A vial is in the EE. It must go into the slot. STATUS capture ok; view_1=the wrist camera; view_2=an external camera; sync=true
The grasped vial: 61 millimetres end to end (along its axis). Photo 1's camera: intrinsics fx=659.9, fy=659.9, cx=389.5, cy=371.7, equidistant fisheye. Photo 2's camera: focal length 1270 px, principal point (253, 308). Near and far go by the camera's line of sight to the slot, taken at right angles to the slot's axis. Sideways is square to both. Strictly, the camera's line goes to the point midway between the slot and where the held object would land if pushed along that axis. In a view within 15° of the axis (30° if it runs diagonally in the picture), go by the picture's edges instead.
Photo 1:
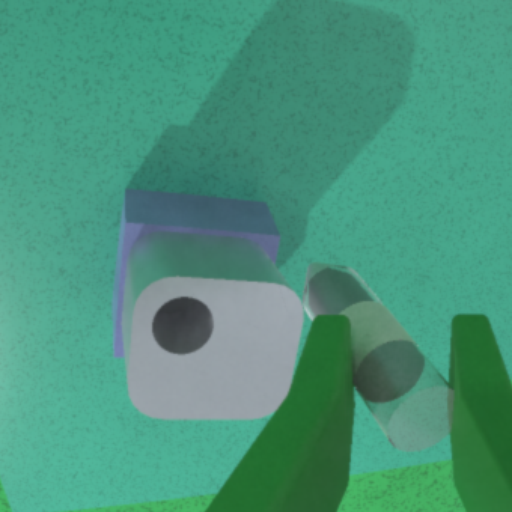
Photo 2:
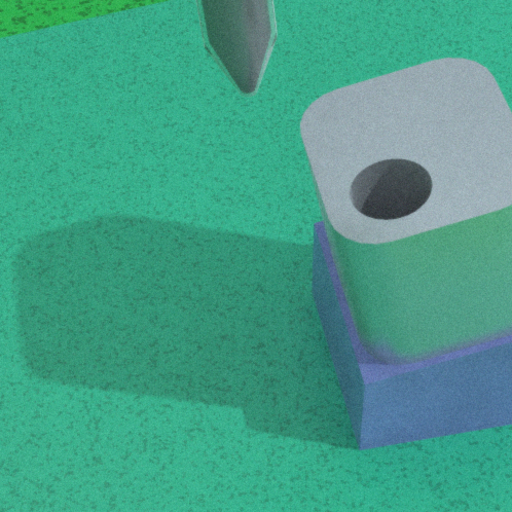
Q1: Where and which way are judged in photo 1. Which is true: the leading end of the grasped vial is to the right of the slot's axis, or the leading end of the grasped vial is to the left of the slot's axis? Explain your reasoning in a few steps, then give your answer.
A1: Leading end at (314, 268), slot at (183, 326)
Gap along the axis ≈ 9.5 mm
Pushed straight in, it lands at (303, 256)
Its miss has a component of 140.0 px to the right
Scale that way ≈ 3.84 px/mm
Offset = 140.0 / 3.84 = 36.5 mm
Answer: right
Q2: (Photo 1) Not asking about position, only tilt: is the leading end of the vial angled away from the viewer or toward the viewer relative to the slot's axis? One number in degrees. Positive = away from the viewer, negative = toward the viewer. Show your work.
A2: Leading end at (314, 268)
50 mm back along its center line: (399, 384)
If it were straight, that would be at (393, 360)
The difference has a component of 25.3 px away from the viewer
At about 4.21 px/mm, that's 25.3 / 4.21 = 6.0 mm
Its rear end leans asin(6.0 / 50) = 7° that way, so its leading end points toward the viewer
Answer: -7
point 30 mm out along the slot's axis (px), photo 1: (199, 382)
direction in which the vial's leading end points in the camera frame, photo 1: [-0.41, -0.57, 0.71]
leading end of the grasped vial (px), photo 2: (248, 91)
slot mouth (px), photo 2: (390, 188)
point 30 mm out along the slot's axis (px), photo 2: (369, 75)
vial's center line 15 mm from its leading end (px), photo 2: (239, 31)
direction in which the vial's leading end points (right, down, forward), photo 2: [0.12, 0.68, 0.73]
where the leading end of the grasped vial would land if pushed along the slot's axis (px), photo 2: (257, 124)
